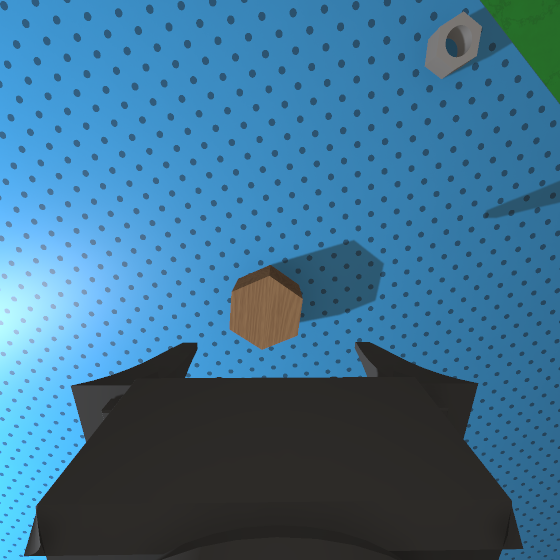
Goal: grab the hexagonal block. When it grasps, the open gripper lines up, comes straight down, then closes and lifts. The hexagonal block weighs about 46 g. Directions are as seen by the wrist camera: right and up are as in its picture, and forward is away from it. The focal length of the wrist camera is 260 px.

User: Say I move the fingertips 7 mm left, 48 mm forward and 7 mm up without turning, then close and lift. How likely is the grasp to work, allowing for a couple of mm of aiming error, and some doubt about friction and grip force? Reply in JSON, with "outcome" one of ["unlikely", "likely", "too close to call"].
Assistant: {"outcome": "unlikely"}

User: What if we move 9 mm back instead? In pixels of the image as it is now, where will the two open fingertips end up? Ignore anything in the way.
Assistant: [191, 350] and [360, 350]

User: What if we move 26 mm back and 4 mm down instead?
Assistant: [177, 371] and [372, 370]

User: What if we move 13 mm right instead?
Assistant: [223, 345] and [380, 344]
